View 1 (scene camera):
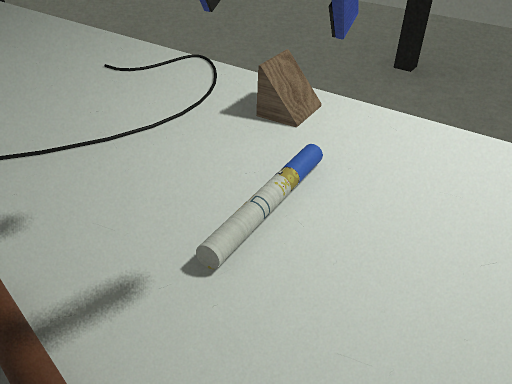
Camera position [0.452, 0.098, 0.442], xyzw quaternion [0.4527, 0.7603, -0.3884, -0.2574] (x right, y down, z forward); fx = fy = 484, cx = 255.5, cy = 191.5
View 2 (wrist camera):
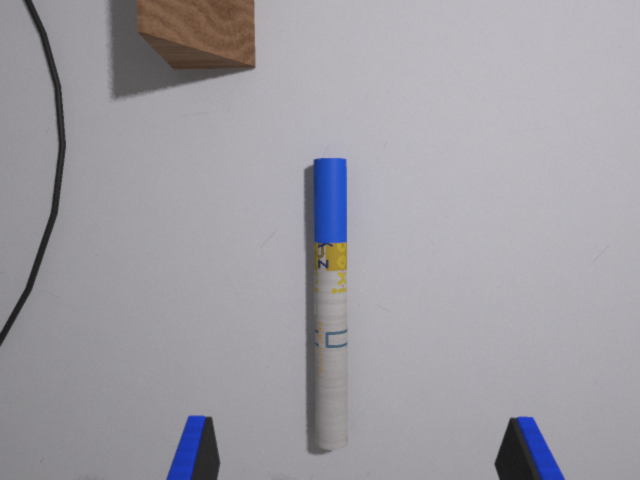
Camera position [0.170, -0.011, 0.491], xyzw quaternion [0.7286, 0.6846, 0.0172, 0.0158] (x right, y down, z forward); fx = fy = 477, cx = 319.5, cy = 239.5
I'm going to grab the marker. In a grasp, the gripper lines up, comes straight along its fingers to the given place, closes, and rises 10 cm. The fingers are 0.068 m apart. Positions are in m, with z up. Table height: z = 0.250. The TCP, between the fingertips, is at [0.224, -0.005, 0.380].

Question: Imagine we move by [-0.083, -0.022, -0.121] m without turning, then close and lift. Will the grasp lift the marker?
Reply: Yes

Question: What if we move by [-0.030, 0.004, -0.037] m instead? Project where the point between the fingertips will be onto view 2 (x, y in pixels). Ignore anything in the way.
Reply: [356, 289]

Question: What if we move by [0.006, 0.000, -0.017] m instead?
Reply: [355, 432]

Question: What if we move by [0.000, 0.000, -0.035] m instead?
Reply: [349, 387]
